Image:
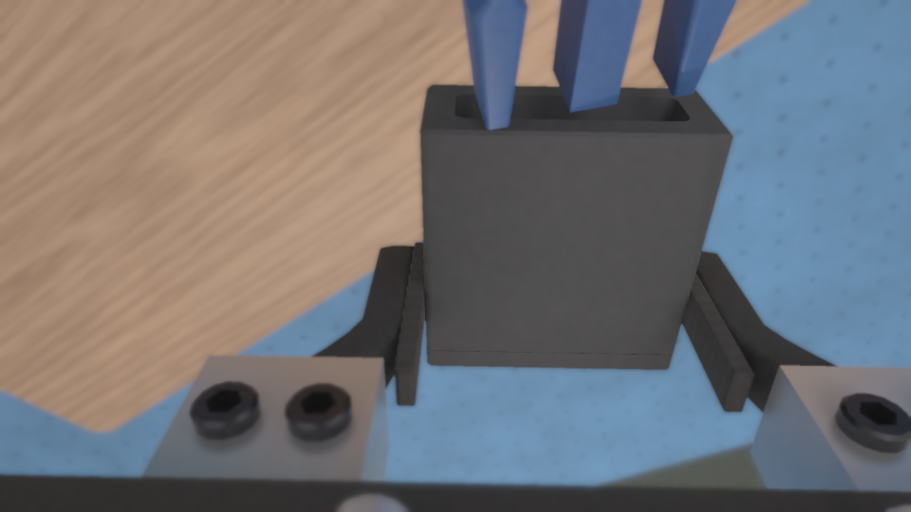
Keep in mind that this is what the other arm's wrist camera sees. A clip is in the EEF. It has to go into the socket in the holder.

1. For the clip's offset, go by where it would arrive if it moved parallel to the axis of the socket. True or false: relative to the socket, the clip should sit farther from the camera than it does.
True

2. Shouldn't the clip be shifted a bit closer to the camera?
No

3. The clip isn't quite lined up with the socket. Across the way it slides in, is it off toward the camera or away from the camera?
toward

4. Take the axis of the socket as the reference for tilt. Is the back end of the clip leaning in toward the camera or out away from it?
toward

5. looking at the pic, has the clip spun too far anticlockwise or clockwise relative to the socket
anticlockwise

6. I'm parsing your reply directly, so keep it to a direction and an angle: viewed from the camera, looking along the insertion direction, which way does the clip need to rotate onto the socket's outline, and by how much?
clockwise 12°

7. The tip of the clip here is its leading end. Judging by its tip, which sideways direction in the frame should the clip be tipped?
Right

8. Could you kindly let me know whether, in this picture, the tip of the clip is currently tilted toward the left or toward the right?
The tip is tilted toward the left.

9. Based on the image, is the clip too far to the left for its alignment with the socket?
No
